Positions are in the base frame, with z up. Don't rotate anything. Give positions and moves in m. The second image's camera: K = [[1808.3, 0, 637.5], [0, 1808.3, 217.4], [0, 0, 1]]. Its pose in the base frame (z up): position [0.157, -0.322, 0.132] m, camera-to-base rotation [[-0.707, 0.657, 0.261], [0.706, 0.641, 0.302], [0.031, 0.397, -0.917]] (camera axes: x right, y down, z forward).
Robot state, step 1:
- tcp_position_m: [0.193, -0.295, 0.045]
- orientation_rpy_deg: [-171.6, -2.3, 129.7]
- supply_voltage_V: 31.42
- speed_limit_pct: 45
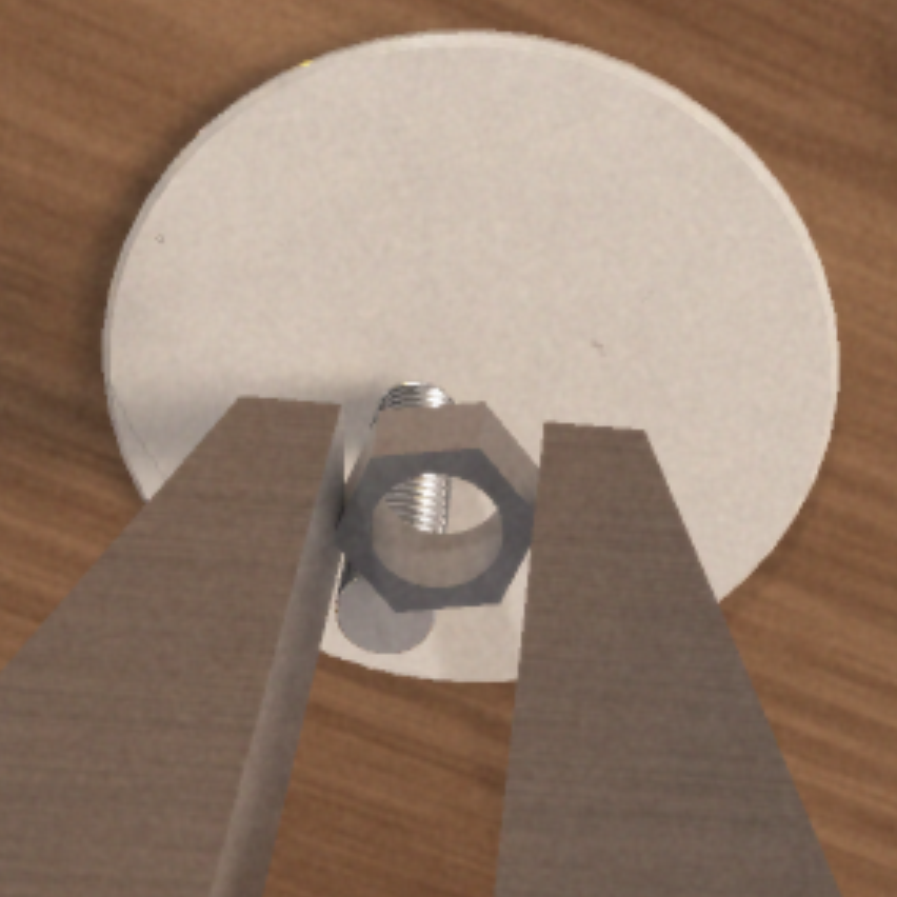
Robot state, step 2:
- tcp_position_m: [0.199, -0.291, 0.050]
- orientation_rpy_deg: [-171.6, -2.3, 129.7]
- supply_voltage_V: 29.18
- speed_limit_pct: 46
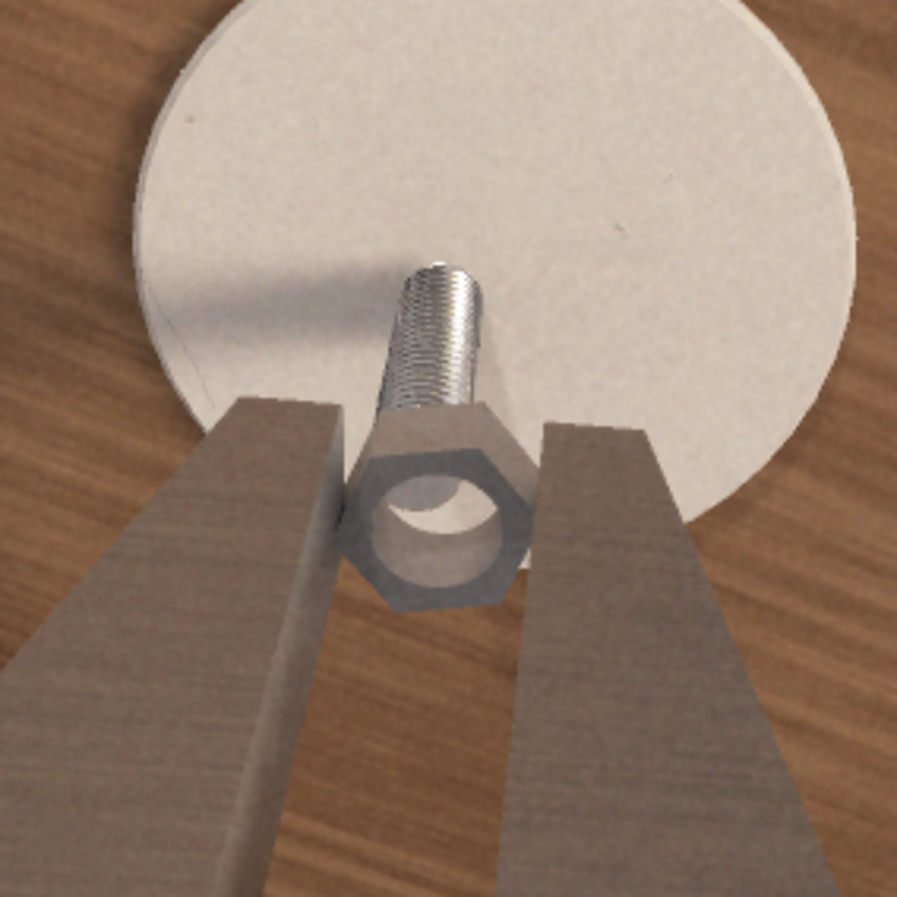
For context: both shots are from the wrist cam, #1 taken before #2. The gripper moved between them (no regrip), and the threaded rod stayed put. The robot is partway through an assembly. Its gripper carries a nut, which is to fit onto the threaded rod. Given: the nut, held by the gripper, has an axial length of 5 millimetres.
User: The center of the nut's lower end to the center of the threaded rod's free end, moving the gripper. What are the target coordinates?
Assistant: [0.203, -0.290, 0.043]
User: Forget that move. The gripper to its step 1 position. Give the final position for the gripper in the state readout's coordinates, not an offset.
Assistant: [0.193, -0.295, 0.045]
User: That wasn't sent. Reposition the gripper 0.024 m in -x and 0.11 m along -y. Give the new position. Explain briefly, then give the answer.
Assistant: Now at [0.199, -0.291, 0.050]
Move by [-0.024, -0.110, 0.000]
x: 0.199 - 0.024 = 0.175
y: -0.291 - 0.110 = -0.401
z: 0.050 + 0.000 = 0.050
Answer: [0.175, -0.401, 0.050]
